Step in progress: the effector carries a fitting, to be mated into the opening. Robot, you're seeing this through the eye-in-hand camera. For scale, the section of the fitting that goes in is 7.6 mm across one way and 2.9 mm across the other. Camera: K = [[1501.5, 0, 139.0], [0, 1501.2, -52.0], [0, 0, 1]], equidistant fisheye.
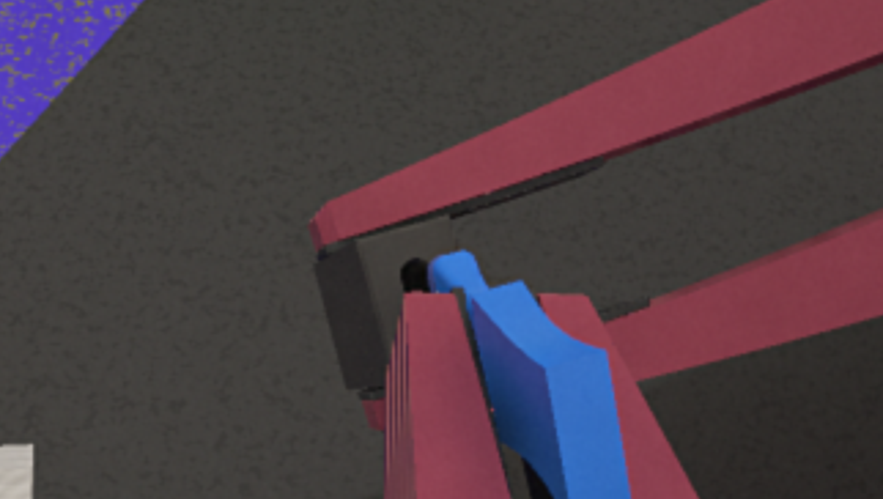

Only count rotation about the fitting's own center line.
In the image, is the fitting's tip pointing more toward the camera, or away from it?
away
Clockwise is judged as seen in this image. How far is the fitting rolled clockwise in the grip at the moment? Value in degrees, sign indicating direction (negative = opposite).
-16
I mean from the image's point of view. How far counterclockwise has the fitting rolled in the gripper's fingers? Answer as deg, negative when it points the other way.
16
